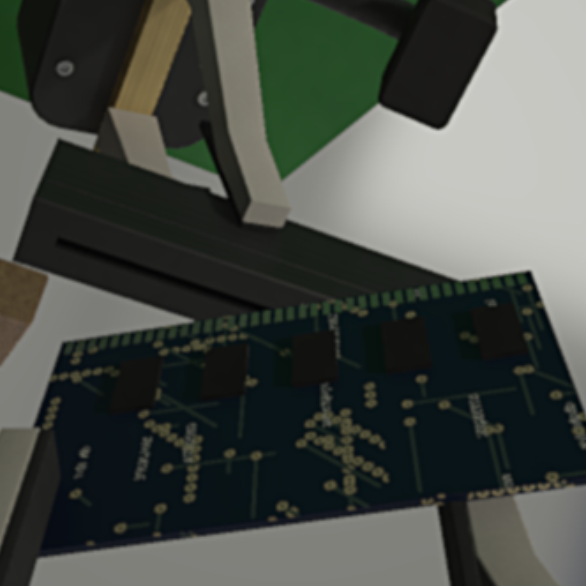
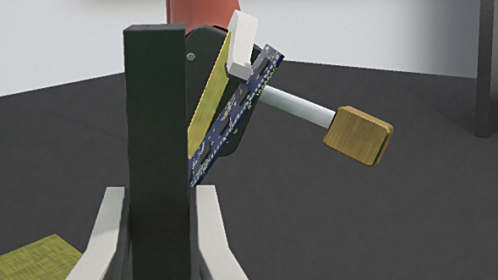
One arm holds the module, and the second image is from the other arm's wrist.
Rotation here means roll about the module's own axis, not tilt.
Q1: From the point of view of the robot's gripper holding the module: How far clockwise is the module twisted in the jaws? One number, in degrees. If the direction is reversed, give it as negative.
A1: -10.3
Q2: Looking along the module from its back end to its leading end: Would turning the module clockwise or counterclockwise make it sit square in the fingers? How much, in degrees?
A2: clockwise, 10.3°
